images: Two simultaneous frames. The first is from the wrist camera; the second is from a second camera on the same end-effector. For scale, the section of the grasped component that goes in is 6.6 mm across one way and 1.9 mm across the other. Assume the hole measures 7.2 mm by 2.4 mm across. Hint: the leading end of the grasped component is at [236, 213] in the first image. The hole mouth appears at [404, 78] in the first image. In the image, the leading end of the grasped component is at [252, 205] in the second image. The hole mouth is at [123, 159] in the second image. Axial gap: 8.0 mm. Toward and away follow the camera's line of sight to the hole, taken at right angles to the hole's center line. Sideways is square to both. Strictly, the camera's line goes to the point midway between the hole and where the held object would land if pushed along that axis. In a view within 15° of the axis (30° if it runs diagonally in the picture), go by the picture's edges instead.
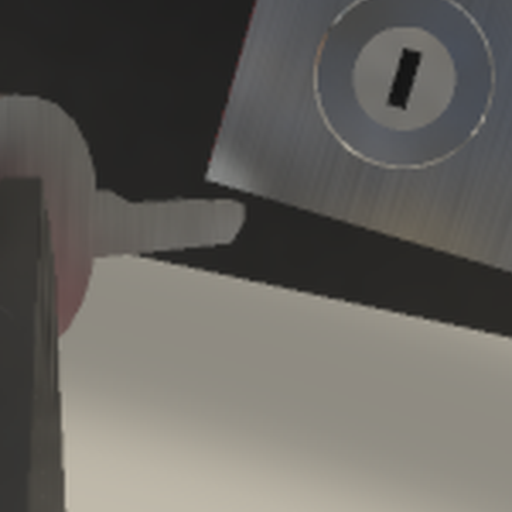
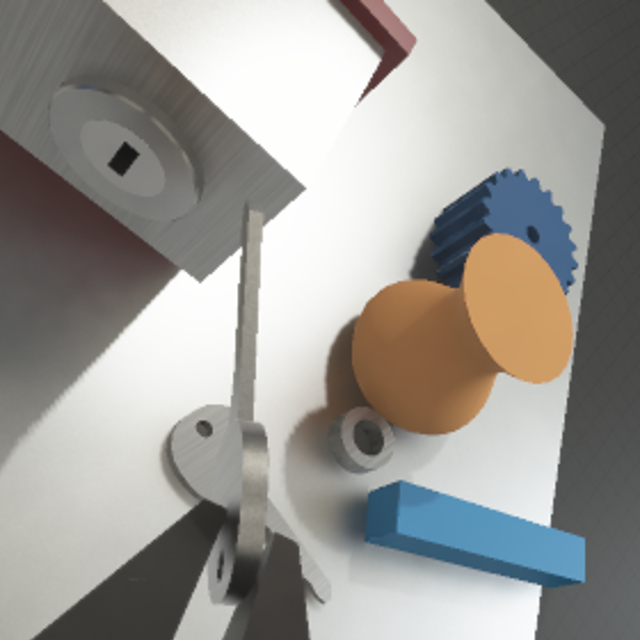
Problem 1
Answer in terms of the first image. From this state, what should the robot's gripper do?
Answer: Tilt the grasped component's back end 22 degrees to the right and 6 degrees toward the bottom of the picture, pivoting on its tip. Roll it 16 degrees clockwise, as seen from its back end. Move the grasped component 20.1 mm to the right and 15.4 mm toward the top of the picture. Then guide it straight in.
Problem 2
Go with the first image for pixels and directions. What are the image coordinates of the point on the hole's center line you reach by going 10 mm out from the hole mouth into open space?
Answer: [408, 82]
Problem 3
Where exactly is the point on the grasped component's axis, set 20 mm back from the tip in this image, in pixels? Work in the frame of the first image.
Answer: [148, 218]
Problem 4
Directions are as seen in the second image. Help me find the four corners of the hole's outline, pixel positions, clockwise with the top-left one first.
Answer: [124, 140], [140, 153], [122, 177], [107, 165]
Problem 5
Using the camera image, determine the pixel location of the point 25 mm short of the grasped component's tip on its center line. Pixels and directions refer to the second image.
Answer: [242, 378]
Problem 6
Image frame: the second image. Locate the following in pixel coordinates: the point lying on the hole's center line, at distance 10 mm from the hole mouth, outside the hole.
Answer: [90, 204]
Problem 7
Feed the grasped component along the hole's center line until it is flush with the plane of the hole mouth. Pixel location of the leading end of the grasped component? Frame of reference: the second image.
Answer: [275, 166]
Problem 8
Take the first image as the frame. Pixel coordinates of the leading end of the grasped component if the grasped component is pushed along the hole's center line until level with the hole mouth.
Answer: [242, 203]
